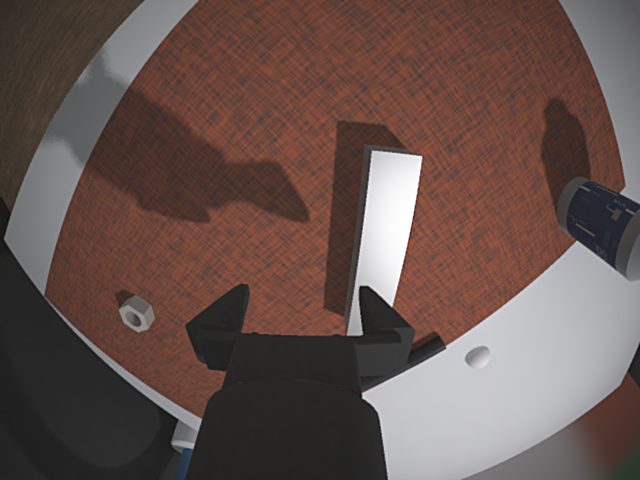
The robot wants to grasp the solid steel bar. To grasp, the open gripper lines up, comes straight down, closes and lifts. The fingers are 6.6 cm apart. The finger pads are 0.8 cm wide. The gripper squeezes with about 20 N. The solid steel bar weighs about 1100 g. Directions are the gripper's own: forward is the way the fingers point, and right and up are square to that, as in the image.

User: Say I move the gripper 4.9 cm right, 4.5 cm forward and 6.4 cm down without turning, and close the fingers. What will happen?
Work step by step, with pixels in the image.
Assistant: Open fingertips: [327, 320] and [402, 318]
Their height above the table: 1.0 cm
Way in: clear.
The fingers overlap it by 1.9 cm from their tips.
Width at the pads: 3.1 cm
Once gripped, the pads press on it head-on.
Weight: about 1100 g
Center of mass: [376, 253], 6.8 cm horizontally from the middle of where it's gripped
That's more twist than the pads can resist.
Answer: It swings in the fingers, since they grip too far from its center of mass.

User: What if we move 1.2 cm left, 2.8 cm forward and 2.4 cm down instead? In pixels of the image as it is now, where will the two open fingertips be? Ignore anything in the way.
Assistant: [246, 294] and [335, 295]

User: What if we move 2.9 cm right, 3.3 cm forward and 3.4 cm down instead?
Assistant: [301, 301] and [387, 300]

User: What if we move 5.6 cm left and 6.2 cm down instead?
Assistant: [192, 350] and [274, 357]

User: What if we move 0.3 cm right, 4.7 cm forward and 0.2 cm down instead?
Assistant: [267, 255] and [355, 256]
